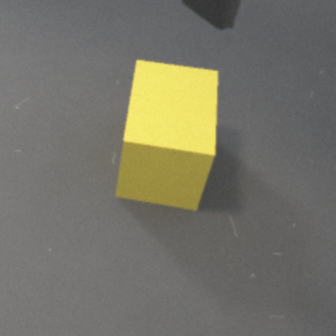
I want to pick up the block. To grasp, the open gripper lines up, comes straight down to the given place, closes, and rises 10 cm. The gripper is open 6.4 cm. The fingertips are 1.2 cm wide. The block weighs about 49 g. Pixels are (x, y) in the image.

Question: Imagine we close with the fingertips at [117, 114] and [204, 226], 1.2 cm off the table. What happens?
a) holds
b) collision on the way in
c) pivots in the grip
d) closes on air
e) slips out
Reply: b
